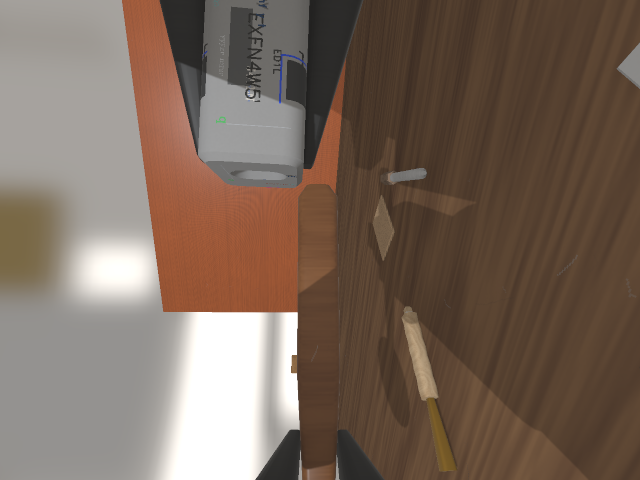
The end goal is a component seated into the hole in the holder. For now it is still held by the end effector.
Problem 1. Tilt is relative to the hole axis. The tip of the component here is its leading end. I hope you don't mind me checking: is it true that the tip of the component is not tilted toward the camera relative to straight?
Yes

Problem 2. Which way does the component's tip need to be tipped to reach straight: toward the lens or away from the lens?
Toward the lens, by 8°.

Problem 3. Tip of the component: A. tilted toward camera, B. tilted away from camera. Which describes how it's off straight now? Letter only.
B

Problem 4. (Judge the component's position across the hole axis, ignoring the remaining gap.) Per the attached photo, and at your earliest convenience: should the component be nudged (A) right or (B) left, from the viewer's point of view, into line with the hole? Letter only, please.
B

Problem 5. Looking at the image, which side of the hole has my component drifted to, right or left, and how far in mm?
Right, 20.0 mm

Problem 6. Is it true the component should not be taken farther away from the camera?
No

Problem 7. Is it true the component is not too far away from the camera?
Yes

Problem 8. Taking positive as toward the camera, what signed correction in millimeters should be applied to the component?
-3.7 mm
